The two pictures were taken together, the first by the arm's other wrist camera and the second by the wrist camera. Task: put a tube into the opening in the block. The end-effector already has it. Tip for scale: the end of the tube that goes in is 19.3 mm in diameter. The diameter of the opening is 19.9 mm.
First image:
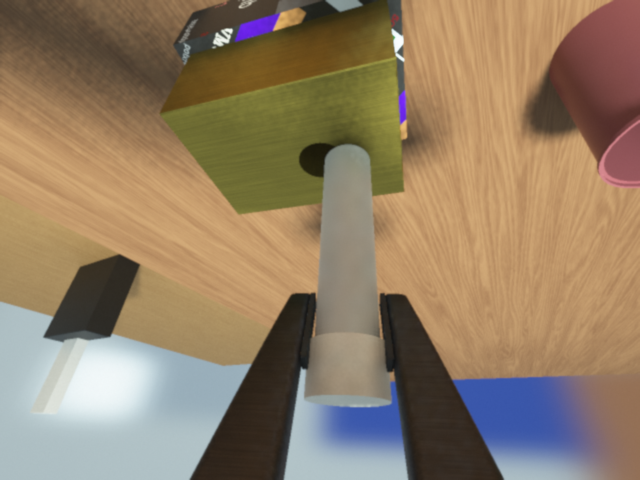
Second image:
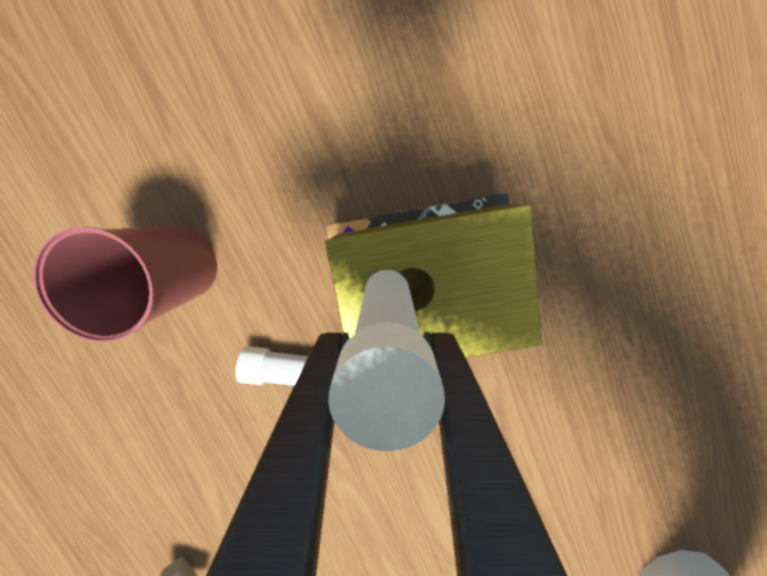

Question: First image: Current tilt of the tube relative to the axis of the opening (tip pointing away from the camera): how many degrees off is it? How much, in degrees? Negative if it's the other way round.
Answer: +1
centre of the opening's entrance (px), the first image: (321, 161)
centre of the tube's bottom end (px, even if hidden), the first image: (347, 161)
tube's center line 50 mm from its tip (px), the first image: (347, 261)
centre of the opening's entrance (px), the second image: (412, 289)
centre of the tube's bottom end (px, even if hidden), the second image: (387, 290)
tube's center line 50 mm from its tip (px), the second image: (386, 328)
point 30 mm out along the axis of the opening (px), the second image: (417, 307)
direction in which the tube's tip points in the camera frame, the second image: [0.00, -0.24, 0.97]
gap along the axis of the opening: 0.9 mm
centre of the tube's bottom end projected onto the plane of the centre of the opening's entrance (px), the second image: (387, 290)
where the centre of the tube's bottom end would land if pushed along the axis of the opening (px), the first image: (347, 159)

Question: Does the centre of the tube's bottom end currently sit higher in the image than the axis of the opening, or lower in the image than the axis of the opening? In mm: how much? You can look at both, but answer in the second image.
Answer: lower, 0.2 mm
